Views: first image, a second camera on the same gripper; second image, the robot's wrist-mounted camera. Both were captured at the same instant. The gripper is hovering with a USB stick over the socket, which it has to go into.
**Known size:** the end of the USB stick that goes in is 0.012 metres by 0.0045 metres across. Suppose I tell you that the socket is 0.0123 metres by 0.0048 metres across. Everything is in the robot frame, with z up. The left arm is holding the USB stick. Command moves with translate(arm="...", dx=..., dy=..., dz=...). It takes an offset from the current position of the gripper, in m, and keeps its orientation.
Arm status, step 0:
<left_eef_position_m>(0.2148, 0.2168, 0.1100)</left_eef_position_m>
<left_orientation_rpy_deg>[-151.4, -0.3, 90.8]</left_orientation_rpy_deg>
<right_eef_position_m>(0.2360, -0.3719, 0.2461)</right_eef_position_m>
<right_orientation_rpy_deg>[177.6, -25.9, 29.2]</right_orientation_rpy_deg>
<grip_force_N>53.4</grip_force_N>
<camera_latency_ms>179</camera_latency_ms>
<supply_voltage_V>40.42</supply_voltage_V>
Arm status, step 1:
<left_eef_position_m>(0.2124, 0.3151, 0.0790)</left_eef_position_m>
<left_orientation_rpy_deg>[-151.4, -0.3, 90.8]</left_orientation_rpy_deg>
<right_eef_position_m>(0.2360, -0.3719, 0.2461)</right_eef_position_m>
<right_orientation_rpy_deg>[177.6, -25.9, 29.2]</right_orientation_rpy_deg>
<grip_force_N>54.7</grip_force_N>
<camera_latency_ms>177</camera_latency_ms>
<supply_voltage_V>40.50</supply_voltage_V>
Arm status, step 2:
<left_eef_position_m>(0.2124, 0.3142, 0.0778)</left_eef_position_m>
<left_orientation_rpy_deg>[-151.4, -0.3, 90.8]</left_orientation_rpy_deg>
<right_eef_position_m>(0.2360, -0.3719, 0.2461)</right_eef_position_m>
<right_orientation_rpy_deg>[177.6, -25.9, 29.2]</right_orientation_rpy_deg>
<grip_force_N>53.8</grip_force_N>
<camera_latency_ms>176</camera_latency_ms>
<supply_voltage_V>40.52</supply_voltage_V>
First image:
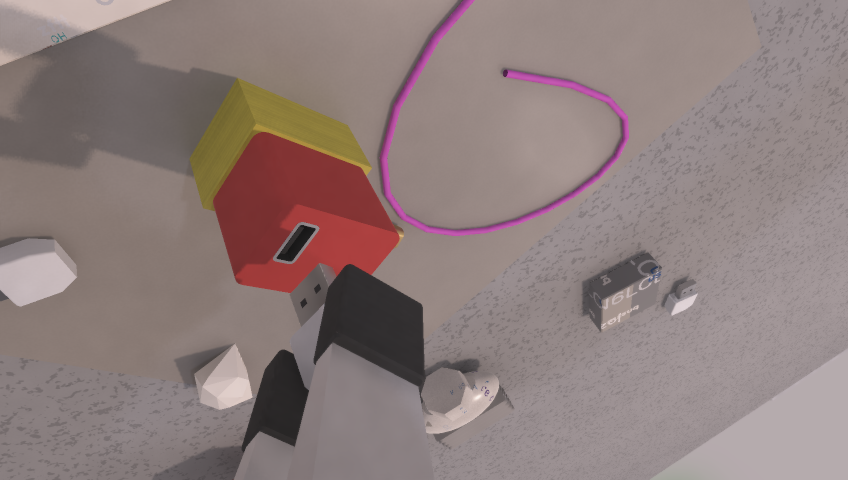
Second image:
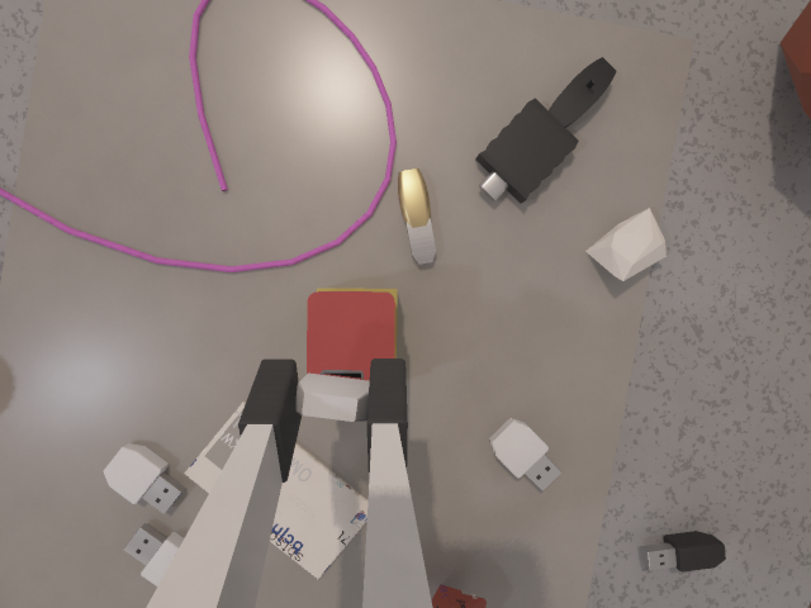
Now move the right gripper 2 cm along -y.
translate(arm="right", dx=0.0000, dy=-0.0200, dz=0.0000)
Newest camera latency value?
176 ms
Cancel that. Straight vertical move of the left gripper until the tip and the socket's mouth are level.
translate(arm="left", dx=0.0000, dy=0.0000, dz=-0.0117)
